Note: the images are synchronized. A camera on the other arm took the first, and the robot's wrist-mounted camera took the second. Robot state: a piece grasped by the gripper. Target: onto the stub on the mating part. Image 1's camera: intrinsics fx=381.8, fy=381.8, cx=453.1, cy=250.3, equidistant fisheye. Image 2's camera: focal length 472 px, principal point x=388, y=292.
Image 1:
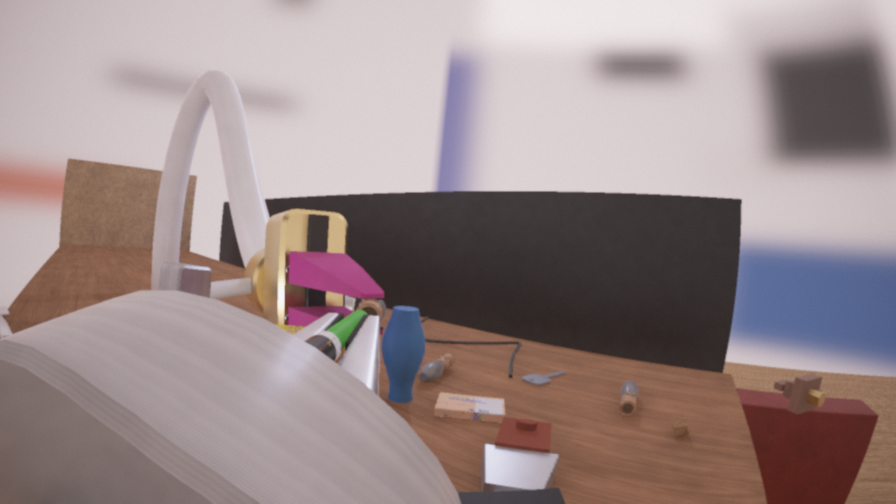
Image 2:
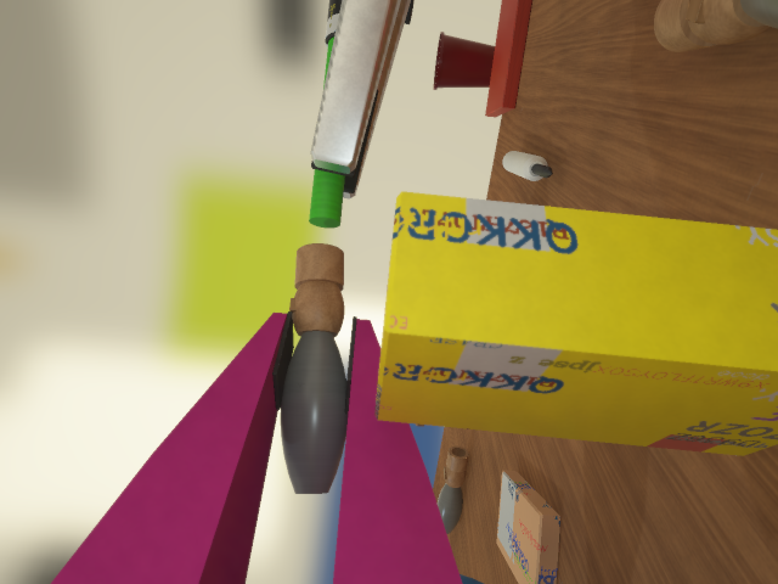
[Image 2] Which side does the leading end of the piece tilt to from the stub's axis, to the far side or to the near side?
Far side

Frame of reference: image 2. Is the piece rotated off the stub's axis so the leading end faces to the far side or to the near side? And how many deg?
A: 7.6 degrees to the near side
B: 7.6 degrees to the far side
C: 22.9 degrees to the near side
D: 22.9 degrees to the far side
B

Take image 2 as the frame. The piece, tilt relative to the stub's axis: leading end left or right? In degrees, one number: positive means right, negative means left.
-3.4

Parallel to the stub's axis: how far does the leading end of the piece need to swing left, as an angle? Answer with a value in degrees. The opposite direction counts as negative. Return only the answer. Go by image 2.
-3.4

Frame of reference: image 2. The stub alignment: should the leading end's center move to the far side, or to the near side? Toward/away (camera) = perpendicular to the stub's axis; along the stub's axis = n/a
Near side

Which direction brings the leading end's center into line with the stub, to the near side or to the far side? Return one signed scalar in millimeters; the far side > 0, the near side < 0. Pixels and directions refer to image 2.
-2.5

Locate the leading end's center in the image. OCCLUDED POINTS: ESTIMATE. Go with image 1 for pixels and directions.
x=368, y=315

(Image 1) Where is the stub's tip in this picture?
x=359, y=319

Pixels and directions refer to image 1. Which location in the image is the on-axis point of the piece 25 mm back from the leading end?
x=370, y=311

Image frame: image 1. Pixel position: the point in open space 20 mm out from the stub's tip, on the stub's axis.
x=368, y=312

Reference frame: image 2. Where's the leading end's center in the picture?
x=320, y=252

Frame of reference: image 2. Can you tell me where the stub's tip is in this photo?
x=324, y=222

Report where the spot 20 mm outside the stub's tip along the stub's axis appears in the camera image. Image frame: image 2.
x=317, y=297

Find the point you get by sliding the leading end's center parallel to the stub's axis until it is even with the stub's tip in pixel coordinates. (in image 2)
x=323, y=225

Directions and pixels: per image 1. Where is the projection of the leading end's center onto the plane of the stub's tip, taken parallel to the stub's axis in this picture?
x=365, y=318
